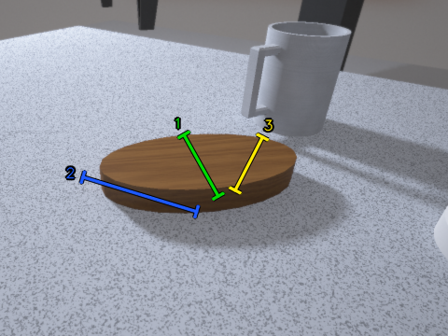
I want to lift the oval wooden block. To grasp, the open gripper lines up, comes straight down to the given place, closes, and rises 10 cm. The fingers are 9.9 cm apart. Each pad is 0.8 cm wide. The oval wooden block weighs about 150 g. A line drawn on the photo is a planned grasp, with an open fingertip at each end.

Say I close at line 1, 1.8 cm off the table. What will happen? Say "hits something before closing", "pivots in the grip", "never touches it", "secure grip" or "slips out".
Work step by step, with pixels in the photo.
Open fingertips: (183, 134) and (218, 196)
Way in: clear.
The fingers overlap it by 0.4 cm from their tips.
Width at the pads: 8.6 cm
Once gripped, the pads press on it head-on.
Weight: about 150 g
Center of mass: (199, 169), 0.2 cm horizontally from the middle of where it's gripped
The pads can hold that.
Answer: secure grip
